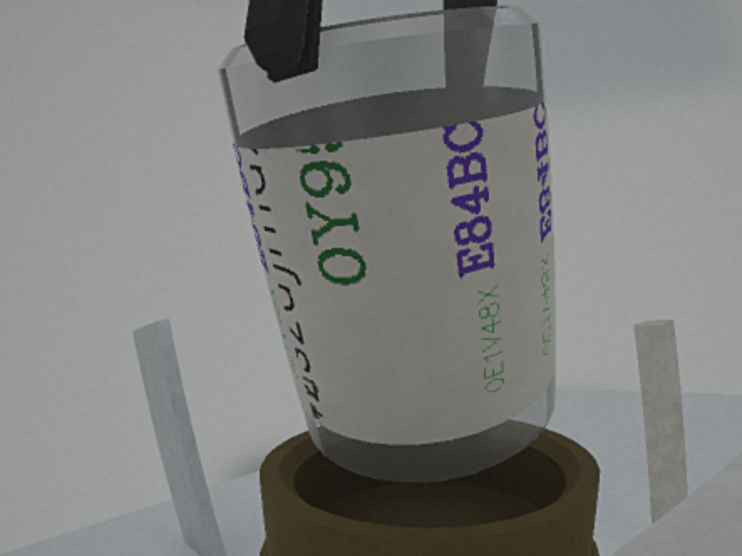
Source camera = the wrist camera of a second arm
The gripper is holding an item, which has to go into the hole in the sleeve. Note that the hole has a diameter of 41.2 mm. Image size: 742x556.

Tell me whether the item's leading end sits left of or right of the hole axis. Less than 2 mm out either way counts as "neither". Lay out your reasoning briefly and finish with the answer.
Leading end at (431, 407), hole at (429, 459)
Gap along the axis ≈ 8.0 mm
Pushed straight in, it lands at (431, 457)
Its miss has a component of 1.6 px right
Scale that way ≈ 6.62 px/mm
Offset = 1.6 / 6.62 = 0.2 mm
So: neither
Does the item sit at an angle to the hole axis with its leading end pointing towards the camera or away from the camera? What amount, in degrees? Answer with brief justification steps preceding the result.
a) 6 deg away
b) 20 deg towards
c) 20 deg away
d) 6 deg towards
If it were straight, the item would be seen about 74° from end-on
It's seen about 54° from end-on
Its rear end leans 74 - 54 = 20° towards the camera, so its leading end points away from the camera
So: c
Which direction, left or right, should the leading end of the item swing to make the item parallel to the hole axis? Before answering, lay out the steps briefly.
Leading end at (431, 407)
50 mm back along its center line: (379, 52)
If it were straight, that would be at (430, 64)
The difference has a component of 45.5 px left
At about 7.86 px/mm, that's 45.5 / 7.86 = 5.8 mm
Its rear end leans asin(5.8 / 50) = 7° that way, so its leading end points right
So: left
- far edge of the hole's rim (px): (430, 419)
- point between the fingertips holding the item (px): (400, 169)
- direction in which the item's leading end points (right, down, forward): [0.12, 0.81, 0.57]
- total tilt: 21 deg
